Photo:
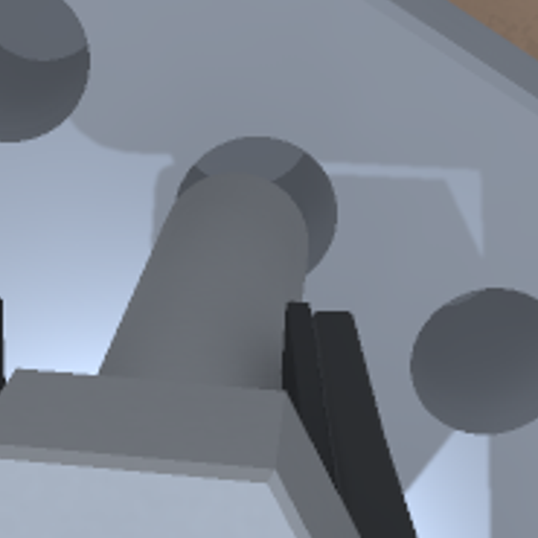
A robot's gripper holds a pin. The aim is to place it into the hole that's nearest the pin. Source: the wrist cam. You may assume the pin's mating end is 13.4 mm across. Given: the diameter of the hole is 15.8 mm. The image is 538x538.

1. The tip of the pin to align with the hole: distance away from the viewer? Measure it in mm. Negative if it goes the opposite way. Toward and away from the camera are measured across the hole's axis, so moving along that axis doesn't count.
0
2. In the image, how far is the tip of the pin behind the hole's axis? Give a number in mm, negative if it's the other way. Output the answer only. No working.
0
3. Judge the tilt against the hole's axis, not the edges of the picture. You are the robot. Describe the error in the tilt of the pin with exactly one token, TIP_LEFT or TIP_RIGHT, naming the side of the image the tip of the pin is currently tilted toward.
TIP_RIGHT
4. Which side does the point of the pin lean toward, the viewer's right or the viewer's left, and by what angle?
The viewer's right, 5°
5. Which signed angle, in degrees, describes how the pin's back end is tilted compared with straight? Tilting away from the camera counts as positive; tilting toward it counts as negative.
-3°
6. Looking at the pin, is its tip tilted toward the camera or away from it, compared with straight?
away
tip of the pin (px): (235, 244)
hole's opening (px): (255, 216)
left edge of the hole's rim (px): (174, 223)
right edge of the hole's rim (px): (337, 208)
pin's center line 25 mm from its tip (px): (210, 331)
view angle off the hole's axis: 17 degrees
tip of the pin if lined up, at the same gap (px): (258, 246)
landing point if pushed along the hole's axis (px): (233, 214)
